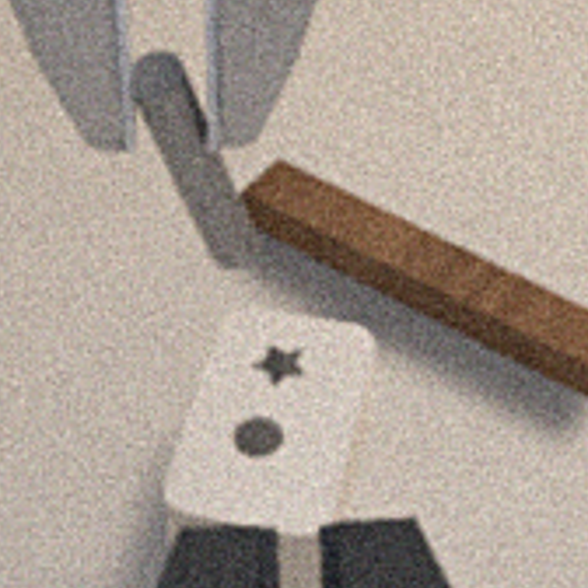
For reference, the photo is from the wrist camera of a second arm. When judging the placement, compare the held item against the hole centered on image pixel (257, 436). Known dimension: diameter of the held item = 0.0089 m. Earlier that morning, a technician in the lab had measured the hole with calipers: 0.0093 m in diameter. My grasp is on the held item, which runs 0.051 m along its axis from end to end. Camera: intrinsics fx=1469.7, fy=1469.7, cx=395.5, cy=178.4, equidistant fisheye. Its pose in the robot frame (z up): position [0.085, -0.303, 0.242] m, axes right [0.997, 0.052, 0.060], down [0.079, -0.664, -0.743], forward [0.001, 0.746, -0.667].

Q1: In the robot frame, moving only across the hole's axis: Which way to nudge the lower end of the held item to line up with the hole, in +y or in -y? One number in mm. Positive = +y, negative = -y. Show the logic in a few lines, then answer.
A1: Move right ≈ 3.6 mm, along [0.99, 0.14, 0.00]
Move away from the camera ≈ -15.2 mm, along [-0.14, 0.99, 0.00]
y: 3.6 × 0.14 + -15.2 × 0.99 = -14.5 mm
Final answer: -14.5
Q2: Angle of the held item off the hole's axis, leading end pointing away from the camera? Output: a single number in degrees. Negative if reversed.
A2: 14
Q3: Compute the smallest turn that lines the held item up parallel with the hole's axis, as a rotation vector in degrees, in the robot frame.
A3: [-16, 11, 0]
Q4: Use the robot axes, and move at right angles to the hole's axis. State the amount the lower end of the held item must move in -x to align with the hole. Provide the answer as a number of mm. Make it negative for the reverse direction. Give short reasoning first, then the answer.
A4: Move right ≈ 3.6 mm, along [0.99, 0.14, 0.00]
Move away from the camera ≈ -15.2 mm, along [-0.14, 0.99, 0.00]
x: 3.6 × 0.99 + -15.2 × -0.14 = 5.7 mm
Final answer: -5.7
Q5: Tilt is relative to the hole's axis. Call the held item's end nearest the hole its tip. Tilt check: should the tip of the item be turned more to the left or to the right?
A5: left
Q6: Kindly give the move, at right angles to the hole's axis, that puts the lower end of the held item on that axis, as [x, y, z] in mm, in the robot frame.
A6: [5.6, -14.6, 0.0]
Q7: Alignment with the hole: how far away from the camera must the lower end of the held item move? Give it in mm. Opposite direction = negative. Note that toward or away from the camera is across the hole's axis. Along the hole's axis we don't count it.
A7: -15.2
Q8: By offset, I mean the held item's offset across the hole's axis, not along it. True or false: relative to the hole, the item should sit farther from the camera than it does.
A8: False
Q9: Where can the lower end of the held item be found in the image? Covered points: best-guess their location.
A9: (233, 247)
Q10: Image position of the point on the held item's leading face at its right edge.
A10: (258, 244)
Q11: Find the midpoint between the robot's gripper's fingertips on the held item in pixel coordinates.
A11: (172, 137)
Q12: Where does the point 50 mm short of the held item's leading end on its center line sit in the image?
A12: (156, 78)
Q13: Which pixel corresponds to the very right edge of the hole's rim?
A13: (282, 435)
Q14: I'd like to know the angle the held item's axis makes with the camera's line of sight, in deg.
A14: 34 degrees
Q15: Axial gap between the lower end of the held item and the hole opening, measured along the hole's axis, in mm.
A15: 34.6 mm
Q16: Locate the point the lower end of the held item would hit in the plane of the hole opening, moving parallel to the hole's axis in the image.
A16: (237, 374)
